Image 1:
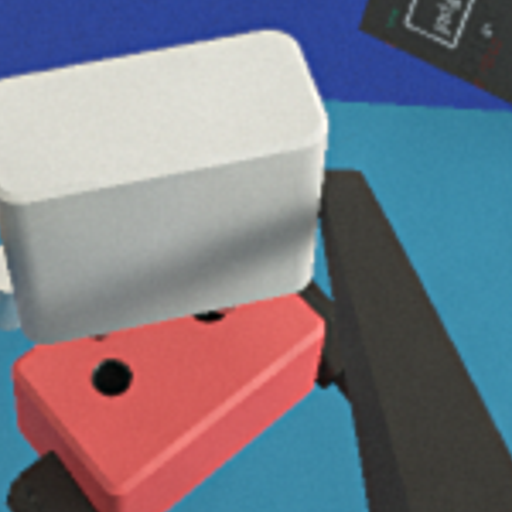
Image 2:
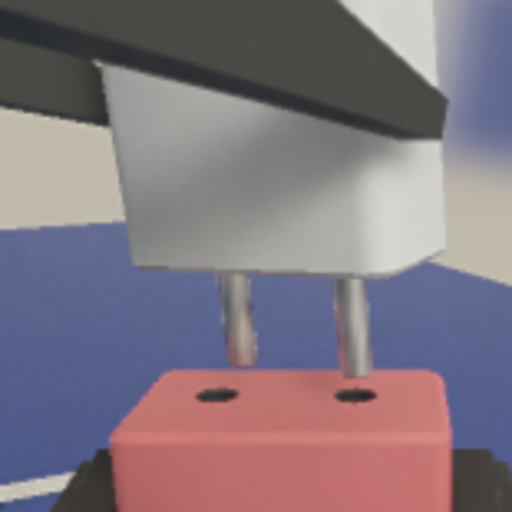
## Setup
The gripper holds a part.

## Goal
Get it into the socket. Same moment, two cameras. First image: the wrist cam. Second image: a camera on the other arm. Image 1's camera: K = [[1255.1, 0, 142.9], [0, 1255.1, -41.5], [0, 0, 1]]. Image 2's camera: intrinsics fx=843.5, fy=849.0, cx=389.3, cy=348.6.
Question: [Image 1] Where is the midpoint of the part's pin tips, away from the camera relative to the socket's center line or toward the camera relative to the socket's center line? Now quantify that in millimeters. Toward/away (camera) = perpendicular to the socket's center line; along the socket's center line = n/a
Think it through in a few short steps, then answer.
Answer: Image 1: tip at (162, 315), socket at (161, 340)
Image 2: tip at (298, 369), socket at (286, 395)
Let g be the gap along the axis, d the offset away from image 1's camera, and s the offset to the right in image 1
s ≈ 0.0 mm
In image 1 it looks 3.5 mm out along the axis: 0.51 g + 0.86 d = 3.5
In image 2 it looks 3.5 mm out along the axis: 0.94 g + 0.21 d - 0.26 s = 3.5
Solving: g = 3.2 mm, d = 2.1 mm
Answer: away, 2.1 mm
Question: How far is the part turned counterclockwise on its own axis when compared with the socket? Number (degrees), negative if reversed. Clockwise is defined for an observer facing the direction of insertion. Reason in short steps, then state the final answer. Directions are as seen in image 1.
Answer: Across its tip, its midline runs from (86, 332) to (236, 300)
Matched to the socket, that would run from (101, 363) to (219, 271)
So it's rolled about 28° clockwise
Answer: -28
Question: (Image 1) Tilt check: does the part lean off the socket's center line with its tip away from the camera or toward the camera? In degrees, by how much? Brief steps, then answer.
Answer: Tip at (162, 315)
50 mm back along its center line: (150, 109)
If it were straight, that would be at (171, 94)
The difference has a component of 15.8 px toward the camera
At about 6.18 px/mm, that's 15.8 / 6.18 = 2.6 mm
Its back end leans asin(2.6 / 50) = 3° that way, so its tip points away from the camera
Answer: away, 3°
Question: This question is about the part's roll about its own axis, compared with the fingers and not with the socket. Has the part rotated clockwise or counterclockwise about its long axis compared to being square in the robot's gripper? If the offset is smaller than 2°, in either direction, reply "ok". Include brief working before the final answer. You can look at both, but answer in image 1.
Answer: Across its tip, its midline runs from (86, 332) to (236, 300)
Square in the fingers, that would run from (85, 317) to (239, 314)
So it's rolled about 12° counterclockwise
Answer: counterclockwise
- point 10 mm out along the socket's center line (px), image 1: (162, 303)
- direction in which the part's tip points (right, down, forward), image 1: [0.04, 0.70, 0.71]
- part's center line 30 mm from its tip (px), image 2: (273, 145)
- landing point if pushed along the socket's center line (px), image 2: (298, 391)
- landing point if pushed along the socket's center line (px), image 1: (161, 327)
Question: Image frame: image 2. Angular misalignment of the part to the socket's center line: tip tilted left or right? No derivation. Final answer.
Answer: right
